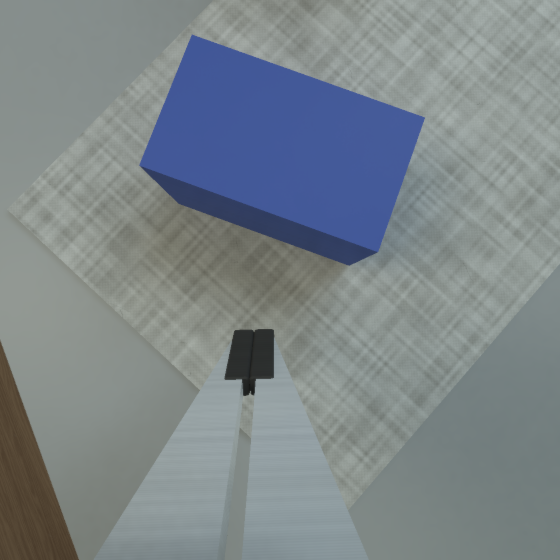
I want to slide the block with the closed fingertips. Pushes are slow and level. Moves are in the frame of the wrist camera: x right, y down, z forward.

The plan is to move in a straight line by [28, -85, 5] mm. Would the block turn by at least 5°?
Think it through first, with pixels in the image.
The push goes from [254, 337] to [320, 139].
In the image, it goes mostly up.
The center of mass is at [282, 167]. Projected to the push's height, it's at [282, 149].
The push's line passes right of the center of mass.
Pushing up, right of the center of mass, turns it counterclockwise.
Answer: Yes

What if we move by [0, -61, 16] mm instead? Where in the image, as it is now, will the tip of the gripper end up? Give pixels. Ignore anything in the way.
[257, 199]

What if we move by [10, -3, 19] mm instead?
[278, 323]
